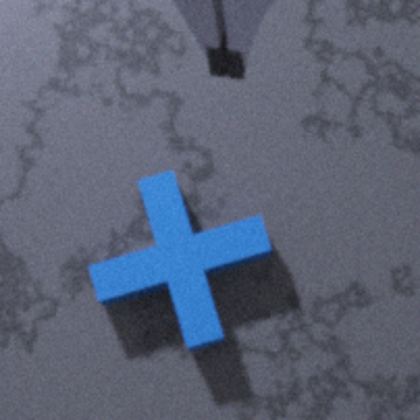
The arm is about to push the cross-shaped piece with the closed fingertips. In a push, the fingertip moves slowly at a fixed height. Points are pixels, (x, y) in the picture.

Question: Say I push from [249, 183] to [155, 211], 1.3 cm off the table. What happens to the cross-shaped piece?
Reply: It slides, and turns counterclockwise by about 25° (seen from above).
